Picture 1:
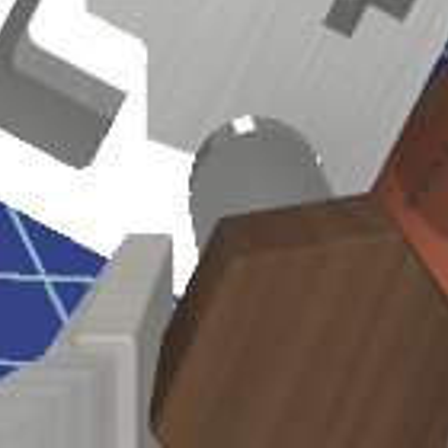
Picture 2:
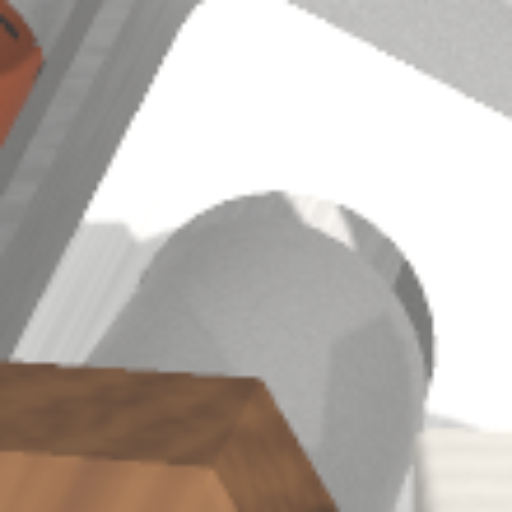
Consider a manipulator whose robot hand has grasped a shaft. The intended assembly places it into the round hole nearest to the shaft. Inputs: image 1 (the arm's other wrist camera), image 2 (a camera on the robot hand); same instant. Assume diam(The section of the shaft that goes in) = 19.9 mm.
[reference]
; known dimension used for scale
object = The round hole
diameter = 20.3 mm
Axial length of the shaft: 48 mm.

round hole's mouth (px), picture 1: (256, 184)
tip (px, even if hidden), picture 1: (255, 191)
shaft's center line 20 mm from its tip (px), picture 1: (278, 259)
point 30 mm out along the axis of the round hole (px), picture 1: (229, 291)
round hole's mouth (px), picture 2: (280, 346)
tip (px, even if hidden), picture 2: (280, 361)
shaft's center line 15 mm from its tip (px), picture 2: (221, 468)
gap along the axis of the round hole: 2 mm
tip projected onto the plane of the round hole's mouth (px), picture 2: (279, 345)
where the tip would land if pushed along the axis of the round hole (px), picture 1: (257, 184)
